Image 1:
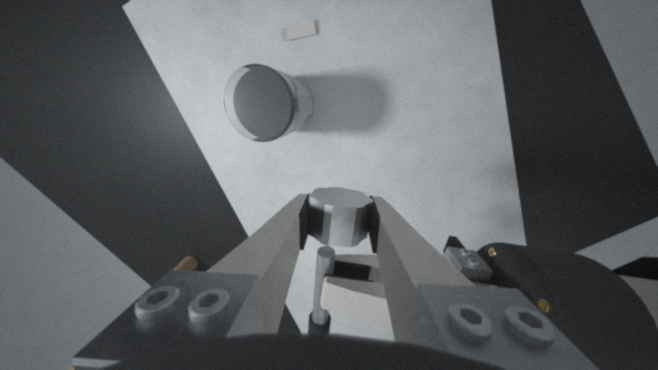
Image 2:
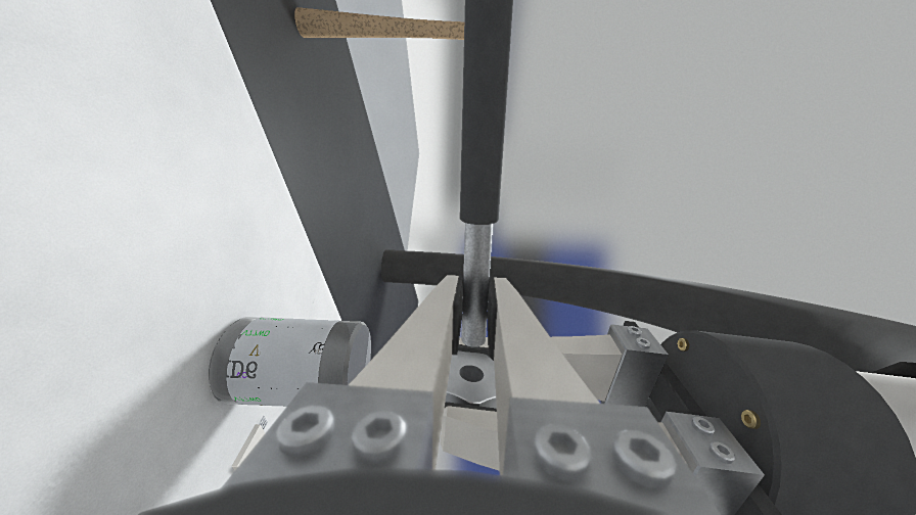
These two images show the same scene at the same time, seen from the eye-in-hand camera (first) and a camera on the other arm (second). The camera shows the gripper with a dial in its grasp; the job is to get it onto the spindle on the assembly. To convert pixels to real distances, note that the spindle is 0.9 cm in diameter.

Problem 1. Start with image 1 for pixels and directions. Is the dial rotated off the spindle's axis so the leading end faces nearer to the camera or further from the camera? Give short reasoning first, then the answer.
If it were straight, the dial would be seen about 57° from end-on
It's seen about 63° from end-on
Its back end leans 63 - 57 = 6° further from the camera, so its leading end points nearer to the camera
=> Nearer
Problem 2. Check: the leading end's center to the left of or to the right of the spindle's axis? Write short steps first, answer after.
Leading end at (336, 231), spindle at (326, 251)
Gap along the axis ≈ 12.0 mm
Pushed straight on, it lands at (334, 252)
Its miss has a component of 8.2 px to the right
Scale that way ≈ 2.05 px/mm
Offset = 8.2 / 2.05 = 4.0 mm
=> Right
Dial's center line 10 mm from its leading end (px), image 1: (339, 211)
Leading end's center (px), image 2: (471, 373)
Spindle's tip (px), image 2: (473, 339)
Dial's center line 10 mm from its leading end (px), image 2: (467, 394)
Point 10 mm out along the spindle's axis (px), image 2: (472, 362)
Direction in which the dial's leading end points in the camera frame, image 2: [0.13, -0.94, -0.33]
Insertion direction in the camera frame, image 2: [0.02, -0.94, -0.33]
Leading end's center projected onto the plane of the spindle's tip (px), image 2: (472, 346)
